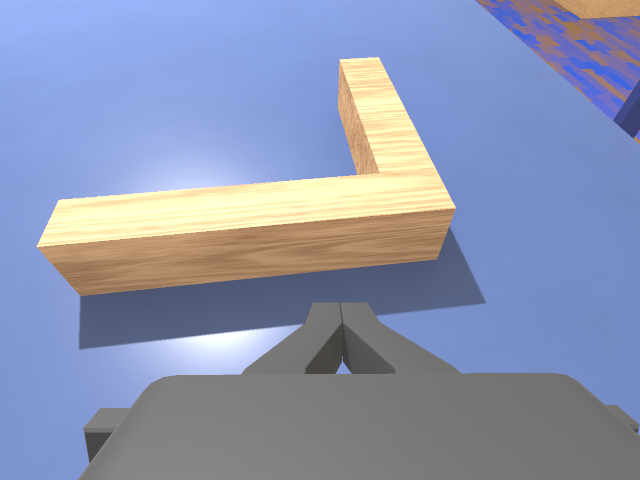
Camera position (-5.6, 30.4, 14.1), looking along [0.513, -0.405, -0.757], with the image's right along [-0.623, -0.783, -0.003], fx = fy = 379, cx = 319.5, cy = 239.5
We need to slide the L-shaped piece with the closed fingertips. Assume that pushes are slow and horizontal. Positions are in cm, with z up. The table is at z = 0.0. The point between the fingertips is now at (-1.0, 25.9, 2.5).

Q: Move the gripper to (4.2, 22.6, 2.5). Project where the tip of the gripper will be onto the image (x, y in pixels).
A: (320, 199)

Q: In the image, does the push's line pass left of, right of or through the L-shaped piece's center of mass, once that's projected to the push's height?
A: Through it

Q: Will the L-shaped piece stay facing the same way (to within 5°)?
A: Yes.

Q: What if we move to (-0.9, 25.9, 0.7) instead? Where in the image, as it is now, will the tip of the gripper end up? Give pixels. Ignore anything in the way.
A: (337, 343)

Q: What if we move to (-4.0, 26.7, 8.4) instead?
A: (427, 302)

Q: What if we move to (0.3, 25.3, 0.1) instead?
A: (328, 319)

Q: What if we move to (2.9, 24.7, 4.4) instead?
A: (300, 204)
